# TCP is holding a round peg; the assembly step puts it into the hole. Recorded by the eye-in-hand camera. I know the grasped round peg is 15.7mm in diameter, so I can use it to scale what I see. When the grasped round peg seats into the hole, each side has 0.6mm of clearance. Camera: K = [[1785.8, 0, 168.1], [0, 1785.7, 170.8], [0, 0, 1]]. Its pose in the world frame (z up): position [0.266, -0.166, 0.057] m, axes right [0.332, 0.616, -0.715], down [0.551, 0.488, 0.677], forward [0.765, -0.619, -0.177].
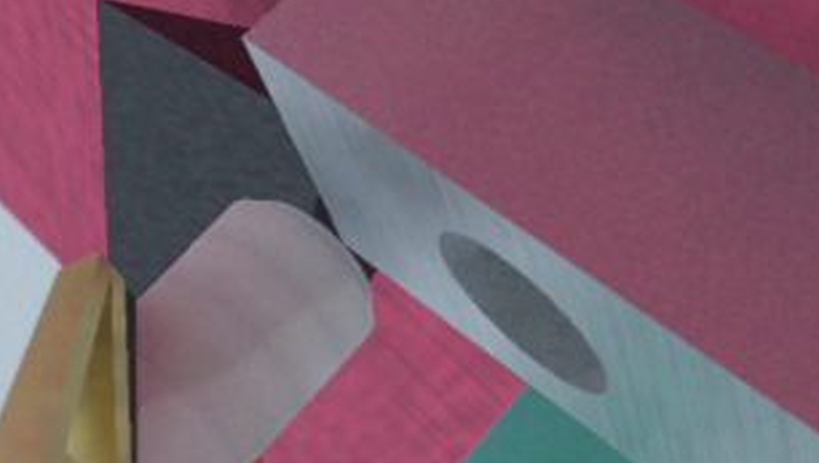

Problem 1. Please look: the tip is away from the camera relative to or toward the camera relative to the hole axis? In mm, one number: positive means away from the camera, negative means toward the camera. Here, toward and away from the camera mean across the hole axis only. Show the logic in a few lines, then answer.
Tip at x=315, y=253, hole at x=521, y=313
Gap along the axis ≈ 4.9 mm
Pushed straight in, it lands at x=355, y=213
Its miss has a component of 45.2 px away from the camera
Scale that way ≈ 3.09 px/mm
Offset = 45.2 / 3.09 = 14.6 mm
Answer: 14.6

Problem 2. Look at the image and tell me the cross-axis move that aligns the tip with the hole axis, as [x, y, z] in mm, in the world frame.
[-5.0, 20.2, 0.0]

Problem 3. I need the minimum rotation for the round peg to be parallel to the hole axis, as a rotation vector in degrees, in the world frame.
[7, 6, 0]

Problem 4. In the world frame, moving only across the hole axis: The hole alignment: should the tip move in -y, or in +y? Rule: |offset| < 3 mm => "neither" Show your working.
Move down in the image ≈ 14.8 mm, along [0.51, 0.86, 0.00]
Move away from the camera ≈ -14.6 mm, along [0.86, -0.51, 0.00]
y: 14.8 × 0.86 + -14.6 × -0.51 = 20.2 mm
Answer: +y

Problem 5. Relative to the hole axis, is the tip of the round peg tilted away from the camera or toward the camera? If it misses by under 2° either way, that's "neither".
Away

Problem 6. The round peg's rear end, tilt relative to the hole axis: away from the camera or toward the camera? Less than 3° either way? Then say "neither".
Toward

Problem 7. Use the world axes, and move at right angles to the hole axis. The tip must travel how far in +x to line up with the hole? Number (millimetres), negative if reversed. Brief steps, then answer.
Move down in the image ≈ 14.8 mm, along [0.51, 0.86, 0.00]
Move away from the camera ≈ -14.6 mm, along [0.86, -0.51, 0.00]
x: 14.8 × 0.51 + -14.6 × 0.86 = -5.0 mm
Answer: -5.0

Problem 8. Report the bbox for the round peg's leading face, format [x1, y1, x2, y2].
[262, 201, 369, 303]

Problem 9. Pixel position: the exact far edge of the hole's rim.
x=497, y=328

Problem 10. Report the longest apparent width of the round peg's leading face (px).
139 px

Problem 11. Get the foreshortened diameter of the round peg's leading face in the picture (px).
50 px

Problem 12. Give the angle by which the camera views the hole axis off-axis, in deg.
75°

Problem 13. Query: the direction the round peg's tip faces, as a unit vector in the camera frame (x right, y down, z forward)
[0.67, -0.66, 0.34]

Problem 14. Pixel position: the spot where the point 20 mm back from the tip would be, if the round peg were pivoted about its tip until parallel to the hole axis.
x=144, y=419

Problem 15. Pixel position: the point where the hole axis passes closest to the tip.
x=476, y=358
